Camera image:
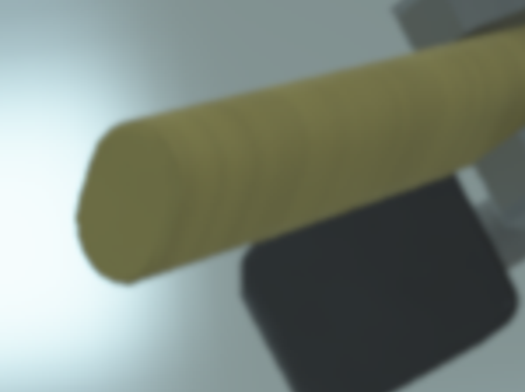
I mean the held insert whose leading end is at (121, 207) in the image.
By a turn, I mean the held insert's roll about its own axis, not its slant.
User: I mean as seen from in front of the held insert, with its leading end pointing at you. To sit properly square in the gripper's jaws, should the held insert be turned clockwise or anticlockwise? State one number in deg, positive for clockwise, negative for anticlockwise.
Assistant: 29
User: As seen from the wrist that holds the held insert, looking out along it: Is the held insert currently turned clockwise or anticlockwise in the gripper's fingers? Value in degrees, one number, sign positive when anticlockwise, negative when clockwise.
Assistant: -29
